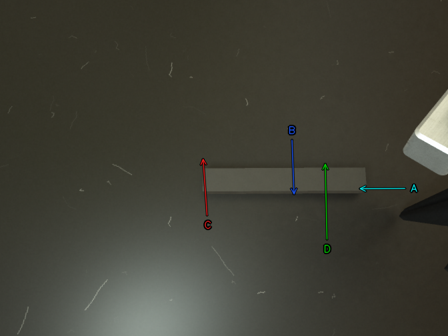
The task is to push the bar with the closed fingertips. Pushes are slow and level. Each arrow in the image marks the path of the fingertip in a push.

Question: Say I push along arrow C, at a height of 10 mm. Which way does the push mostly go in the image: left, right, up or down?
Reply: up

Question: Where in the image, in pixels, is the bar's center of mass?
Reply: [283, 181]

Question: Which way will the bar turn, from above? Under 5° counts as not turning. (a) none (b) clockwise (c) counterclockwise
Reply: b
